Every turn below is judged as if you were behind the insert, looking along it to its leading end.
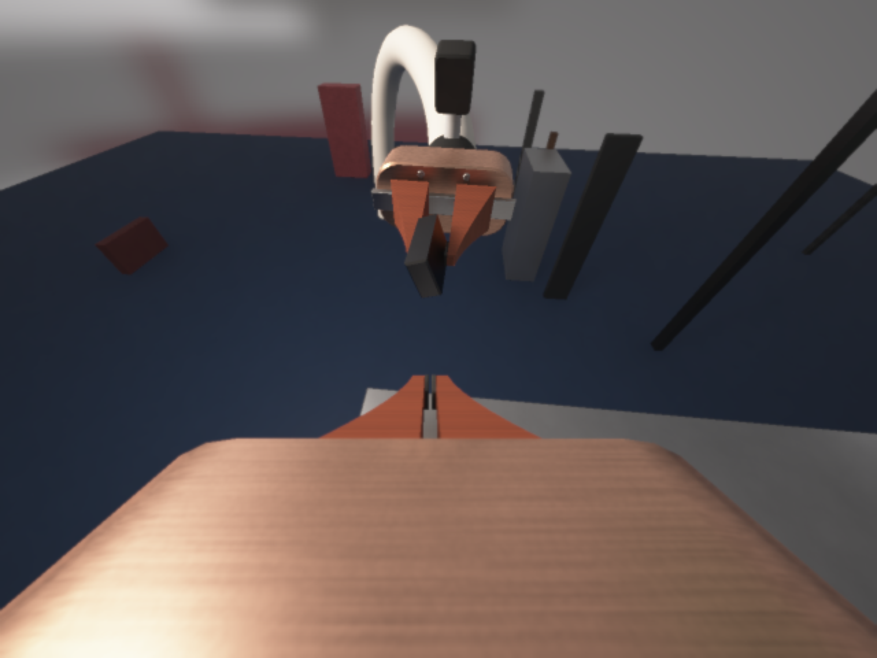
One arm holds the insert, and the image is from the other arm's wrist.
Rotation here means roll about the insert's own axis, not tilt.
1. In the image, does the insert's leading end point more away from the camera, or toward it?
toward

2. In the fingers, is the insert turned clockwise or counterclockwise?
clockwise

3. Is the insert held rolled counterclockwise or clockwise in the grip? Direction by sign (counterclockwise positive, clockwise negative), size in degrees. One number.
-20.0
